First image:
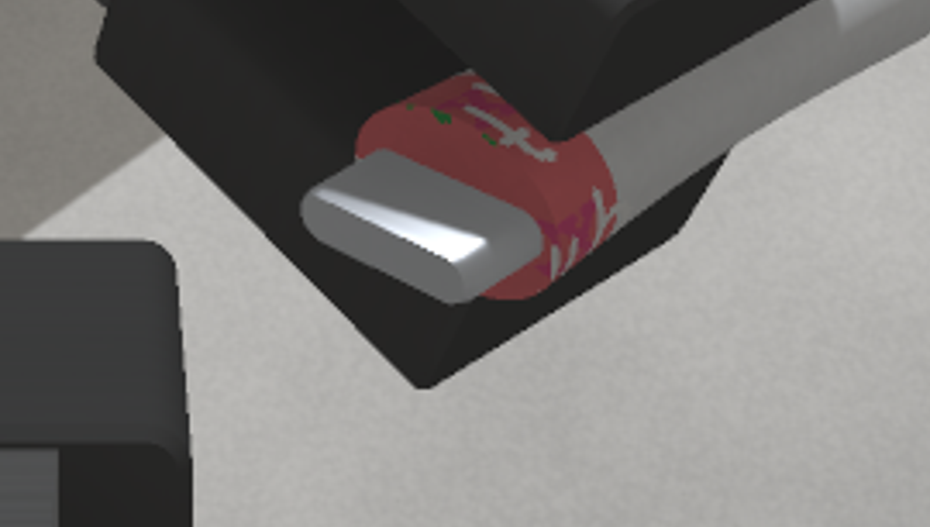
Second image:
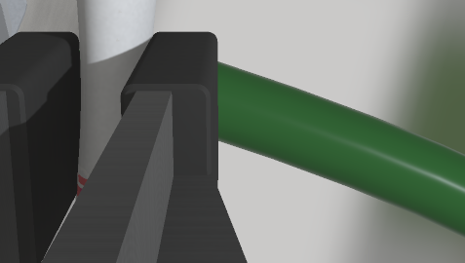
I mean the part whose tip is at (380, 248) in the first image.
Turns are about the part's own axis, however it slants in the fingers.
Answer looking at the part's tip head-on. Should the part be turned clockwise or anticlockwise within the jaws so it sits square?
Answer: Clockwise
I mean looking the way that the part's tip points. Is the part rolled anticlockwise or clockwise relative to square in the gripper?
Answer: Clockwise
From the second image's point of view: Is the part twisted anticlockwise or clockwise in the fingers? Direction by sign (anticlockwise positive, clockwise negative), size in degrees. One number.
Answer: -25
